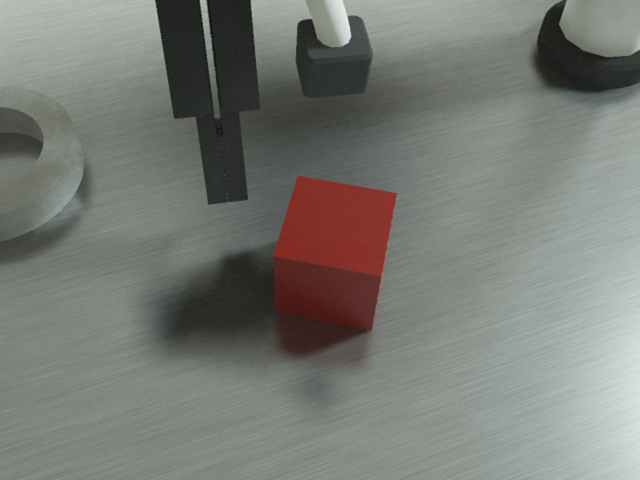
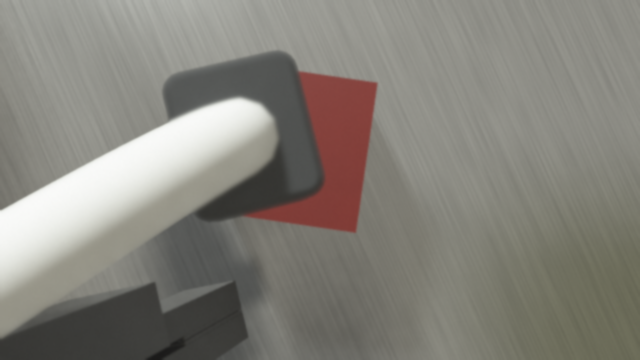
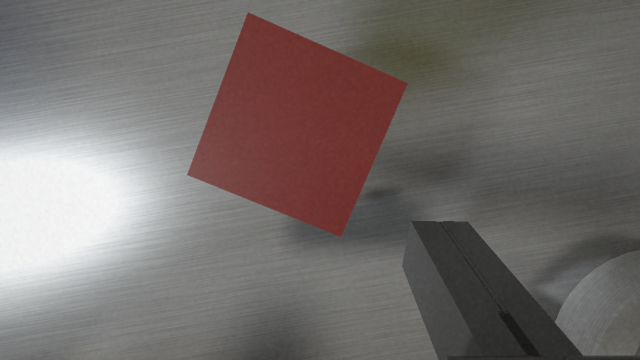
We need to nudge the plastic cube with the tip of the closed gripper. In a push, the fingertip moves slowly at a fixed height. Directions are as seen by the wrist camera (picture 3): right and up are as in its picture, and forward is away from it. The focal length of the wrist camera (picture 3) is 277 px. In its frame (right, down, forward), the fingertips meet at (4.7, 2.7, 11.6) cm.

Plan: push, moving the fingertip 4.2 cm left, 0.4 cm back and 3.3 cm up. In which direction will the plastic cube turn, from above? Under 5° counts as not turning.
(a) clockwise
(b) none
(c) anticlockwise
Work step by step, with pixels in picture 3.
The push goes from (433, 244) to (334, 164).
In picture 3, it goes mostly left.
The center of mass is at (300, 134).
The push's line passes through the center of mass.
Pushing left, through the center of mass, slides it with almost no turn.
Answer: b

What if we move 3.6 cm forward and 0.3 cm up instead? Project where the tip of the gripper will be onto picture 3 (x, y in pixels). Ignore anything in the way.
(406, 224)

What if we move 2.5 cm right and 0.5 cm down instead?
(493, 255)

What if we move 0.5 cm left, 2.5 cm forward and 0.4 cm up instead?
(402, 224)

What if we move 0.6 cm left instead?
(419, 244)

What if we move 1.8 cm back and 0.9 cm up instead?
(453, 230)

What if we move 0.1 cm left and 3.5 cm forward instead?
(404, 229)

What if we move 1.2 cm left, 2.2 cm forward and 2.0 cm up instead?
(390, 194)
